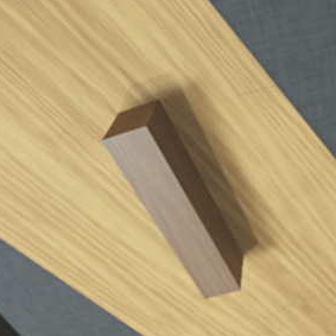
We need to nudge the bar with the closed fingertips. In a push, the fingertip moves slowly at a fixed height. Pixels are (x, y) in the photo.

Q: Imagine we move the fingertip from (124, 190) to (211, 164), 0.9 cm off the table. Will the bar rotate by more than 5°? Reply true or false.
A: true
